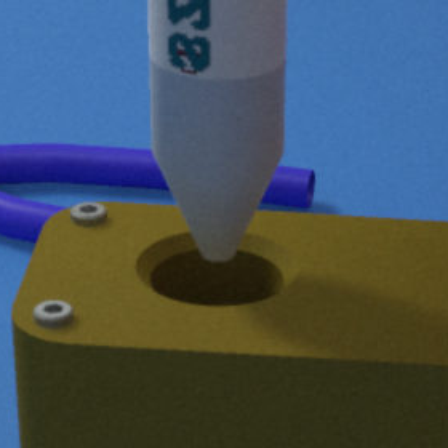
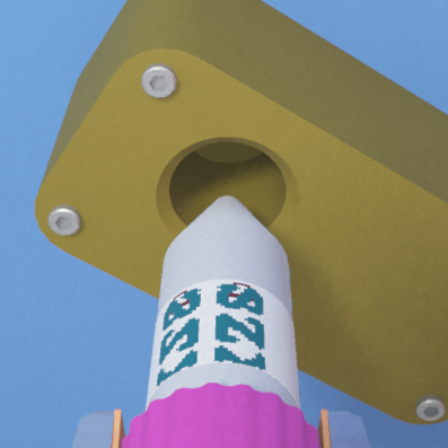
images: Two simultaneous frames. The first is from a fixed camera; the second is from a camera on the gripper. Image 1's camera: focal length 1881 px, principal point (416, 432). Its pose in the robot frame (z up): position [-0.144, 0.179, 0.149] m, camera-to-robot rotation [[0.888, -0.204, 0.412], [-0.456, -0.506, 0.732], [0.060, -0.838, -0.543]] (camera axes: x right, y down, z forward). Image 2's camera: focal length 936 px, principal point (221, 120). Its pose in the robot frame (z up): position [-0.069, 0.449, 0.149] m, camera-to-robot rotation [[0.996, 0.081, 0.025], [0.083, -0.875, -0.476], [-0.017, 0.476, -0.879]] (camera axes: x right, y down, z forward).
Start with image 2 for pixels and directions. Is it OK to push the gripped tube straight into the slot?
Yes. It's lined up and straight, so push it straight in.
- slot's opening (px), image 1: (217, 266)
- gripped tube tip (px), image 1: (218, 254)
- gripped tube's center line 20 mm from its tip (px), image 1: (218, 106)
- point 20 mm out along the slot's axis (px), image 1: (217, 120)
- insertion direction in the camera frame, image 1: [-0.06, 0.84, 0.54]
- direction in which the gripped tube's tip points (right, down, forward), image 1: [-0.06, 0.84, 0.54]
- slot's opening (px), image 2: (227, 199)
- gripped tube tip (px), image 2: (227, 207)
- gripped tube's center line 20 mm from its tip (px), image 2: (225, 298)
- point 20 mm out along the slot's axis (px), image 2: (225, 287)
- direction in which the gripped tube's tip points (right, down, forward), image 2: [0.02, -0.47, 0.88]
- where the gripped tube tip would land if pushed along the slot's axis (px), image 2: (227, 200)
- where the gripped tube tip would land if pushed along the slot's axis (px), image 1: (218, 267)
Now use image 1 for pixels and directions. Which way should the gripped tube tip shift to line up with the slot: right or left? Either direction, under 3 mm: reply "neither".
neither
